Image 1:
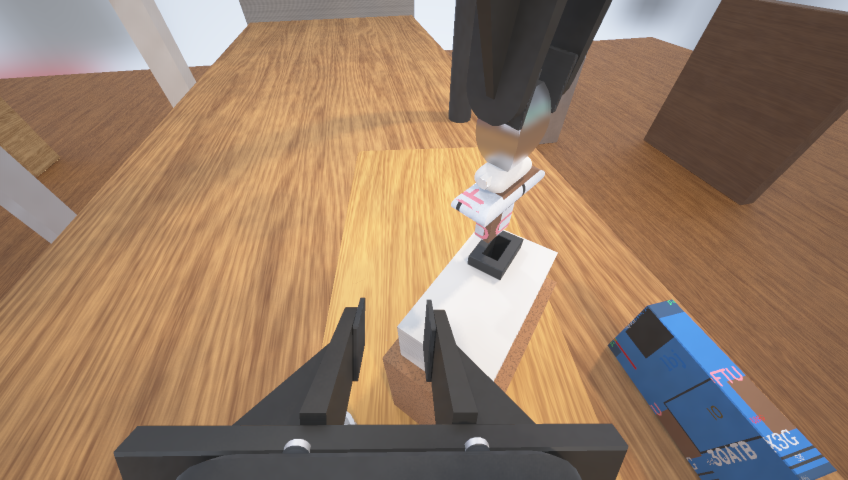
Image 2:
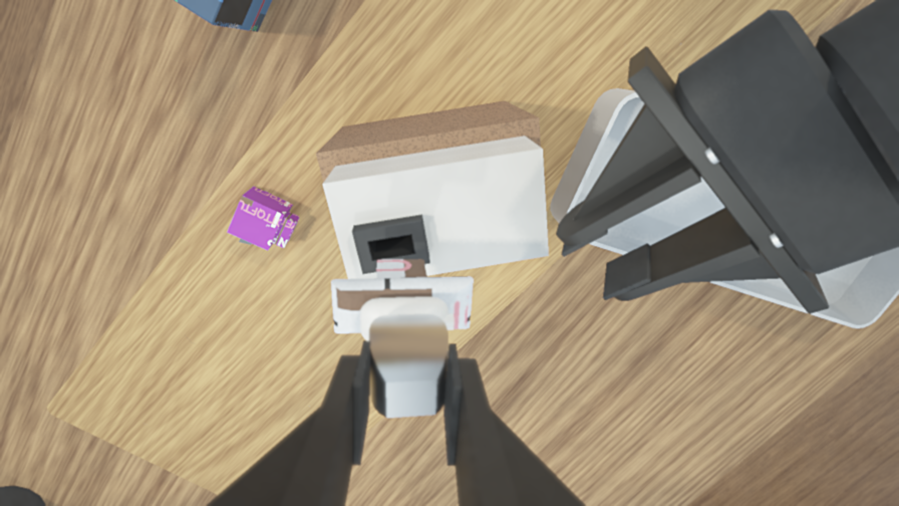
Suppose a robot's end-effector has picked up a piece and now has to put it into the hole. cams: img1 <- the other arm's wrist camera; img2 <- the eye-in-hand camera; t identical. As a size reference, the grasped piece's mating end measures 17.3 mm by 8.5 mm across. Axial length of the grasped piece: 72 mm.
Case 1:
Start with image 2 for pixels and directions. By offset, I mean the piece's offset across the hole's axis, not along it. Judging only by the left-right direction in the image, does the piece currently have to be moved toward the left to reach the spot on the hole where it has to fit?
Yes
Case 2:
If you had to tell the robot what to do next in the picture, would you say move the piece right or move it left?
I'd say move it left.
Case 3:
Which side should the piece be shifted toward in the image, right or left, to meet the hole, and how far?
Left, 4.1 mm
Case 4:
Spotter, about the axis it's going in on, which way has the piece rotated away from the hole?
Clockwise
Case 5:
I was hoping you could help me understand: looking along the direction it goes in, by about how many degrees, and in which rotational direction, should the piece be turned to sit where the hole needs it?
11° counterclockwise
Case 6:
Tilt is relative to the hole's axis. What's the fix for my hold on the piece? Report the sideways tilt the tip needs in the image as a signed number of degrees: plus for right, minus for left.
3°
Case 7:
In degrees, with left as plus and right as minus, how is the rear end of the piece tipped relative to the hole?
-3°
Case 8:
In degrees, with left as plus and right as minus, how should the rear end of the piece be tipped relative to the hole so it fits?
+3°
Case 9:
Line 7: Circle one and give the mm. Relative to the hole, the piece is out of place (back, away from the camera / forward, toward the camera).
Back, away from the camera, 2.9 mm
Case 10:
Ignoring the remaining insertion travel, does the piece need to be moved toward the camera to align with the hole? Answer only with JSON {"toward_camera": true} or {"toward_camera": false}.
{"toward_camera": true}
